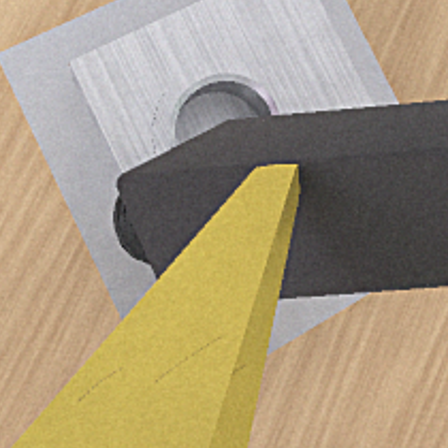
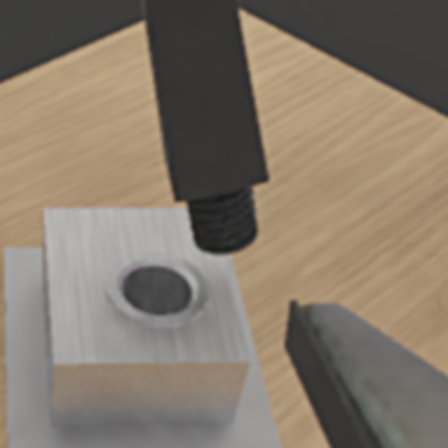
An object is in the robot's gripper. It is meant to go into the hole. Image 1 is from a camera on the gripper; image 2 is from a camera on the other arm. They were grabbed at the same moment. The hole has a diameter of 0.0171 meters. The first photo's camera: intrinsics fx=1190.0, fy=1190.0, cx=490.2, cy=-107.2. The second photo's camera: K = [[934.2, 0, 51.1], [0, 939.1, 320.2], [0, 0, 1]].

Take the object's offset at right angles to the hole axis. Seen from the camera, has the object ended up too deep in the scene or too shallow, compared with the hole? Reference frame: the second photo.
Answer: Too deep

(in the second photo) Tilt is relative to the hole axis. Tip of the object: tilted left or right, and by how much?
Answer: Right by 18°

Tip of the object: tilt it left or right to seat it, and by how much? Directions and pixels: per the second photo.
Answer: Left by 18°

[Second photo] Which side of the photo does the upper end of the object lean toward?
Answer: The left.

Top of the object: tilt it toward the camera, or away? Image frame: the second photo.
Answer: Toward

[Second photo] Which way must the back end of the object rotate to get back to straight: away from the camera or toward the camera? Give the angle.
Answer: Toward the camera, 4°

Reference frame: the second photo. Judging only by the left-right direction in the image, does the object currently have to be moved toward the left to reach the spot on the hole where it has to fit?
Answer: Yes

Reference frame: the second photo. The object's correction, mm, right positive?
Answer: -14 mm
